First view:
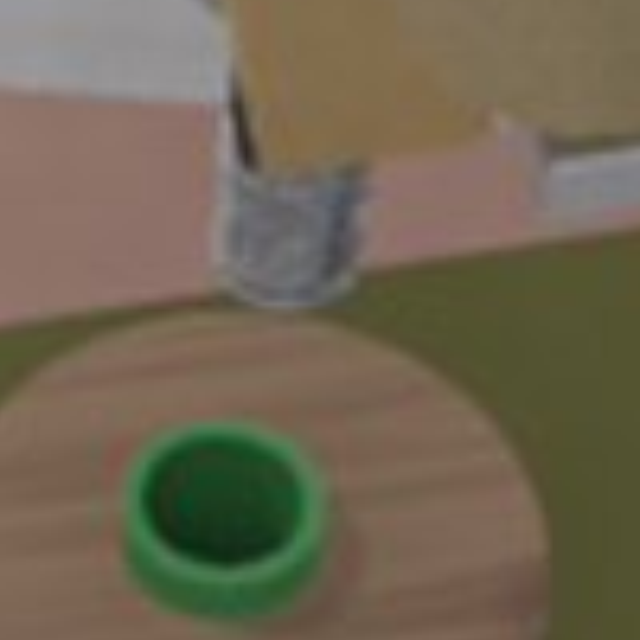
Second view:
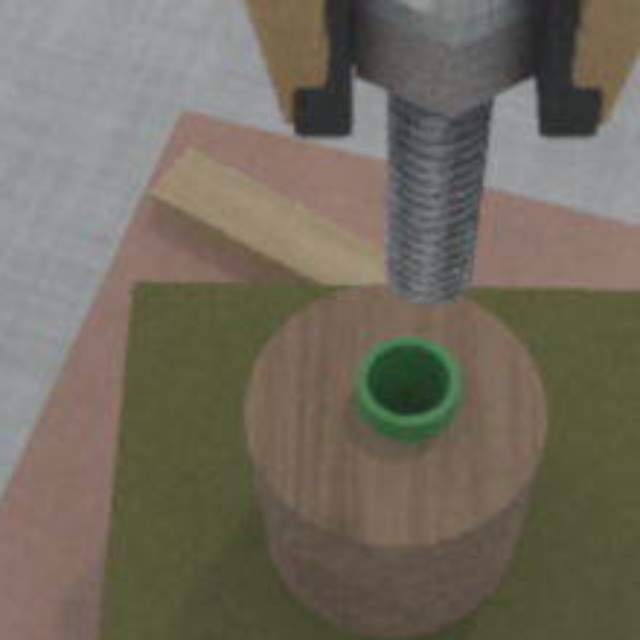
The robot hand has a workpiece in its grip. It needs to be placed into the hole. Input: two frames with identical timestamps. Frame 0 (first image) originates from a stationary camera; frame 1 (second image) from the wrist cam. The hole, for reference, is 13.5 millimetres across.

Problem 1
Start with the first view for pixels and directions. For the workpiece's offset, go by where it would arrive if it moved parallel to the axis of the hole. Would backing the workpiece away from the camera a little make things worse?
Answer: Yes
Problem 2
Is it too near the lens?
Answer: No
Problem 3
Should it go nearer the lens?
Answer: Yes
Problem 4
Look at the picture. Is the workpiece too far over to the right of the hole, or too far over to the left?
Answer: right
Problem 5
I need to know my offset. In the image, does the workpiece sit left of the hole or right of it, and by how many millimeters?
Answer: Right of it, 3 mm
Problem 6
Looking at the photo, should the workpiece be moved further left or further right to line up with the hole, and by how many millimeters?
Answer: Further left, 3 mm
